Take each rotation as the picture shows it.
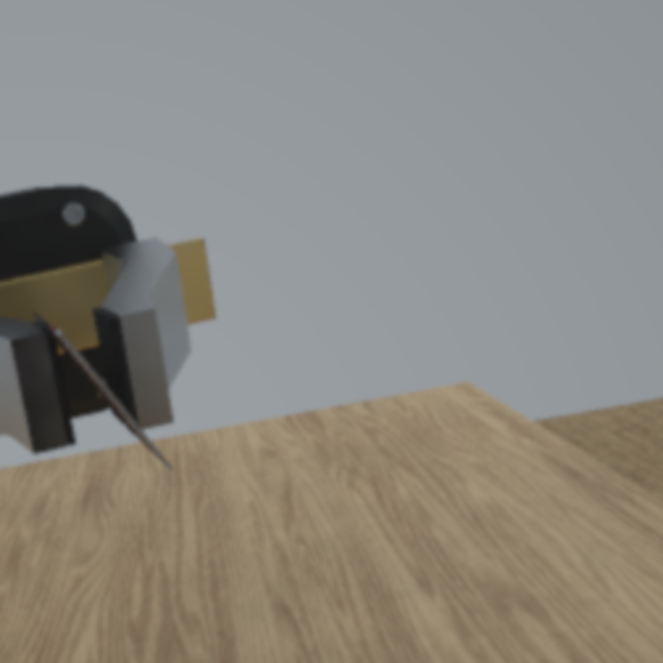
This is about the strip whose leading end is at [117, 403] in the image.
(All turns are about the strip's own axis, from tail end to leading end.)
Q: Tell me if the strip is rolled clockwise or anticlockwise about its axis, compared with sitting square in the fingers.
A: anticlockwise
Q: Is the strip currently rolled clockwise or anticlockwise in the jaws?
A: anticlockwise
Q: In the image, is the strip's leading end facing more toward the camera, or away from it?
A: toward
